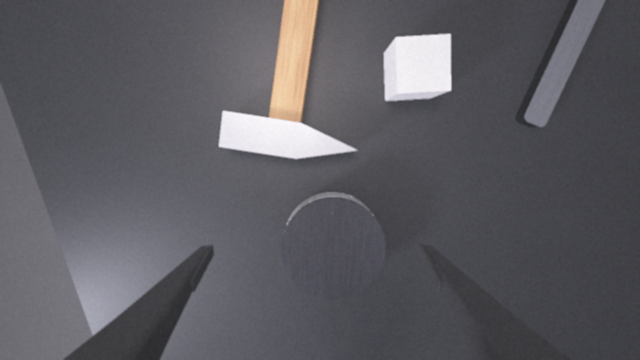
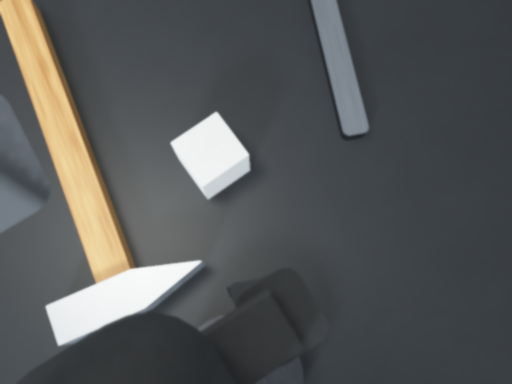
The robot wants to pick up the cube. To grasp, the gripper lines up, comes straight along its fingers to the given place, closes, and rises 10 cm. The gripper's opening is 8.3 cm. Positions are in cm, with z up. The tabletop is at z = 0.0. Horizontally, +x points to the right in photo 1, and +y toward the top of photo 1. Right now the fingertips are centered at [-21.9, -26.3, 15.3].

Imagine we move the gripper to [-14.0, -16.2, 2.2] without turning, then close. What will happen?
It's held firmly, and lifts cleanly.

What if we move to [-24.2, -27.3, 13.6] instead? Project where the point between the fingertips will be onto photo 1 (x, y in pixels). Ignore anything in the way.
[267, 255]

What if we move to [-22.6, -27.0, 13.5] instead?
[302, 248]

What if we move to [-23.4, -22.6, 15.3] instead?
[278, 155]

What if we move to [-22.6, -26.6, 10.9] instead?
[304, 225]

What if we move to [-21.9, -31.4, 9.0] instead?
[316, 292]

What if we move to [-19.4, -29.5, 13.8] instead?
[370, 303]

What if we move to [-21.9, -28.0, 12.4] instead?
[316, 260]

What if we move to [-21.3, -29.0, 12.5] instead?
[329, 280]
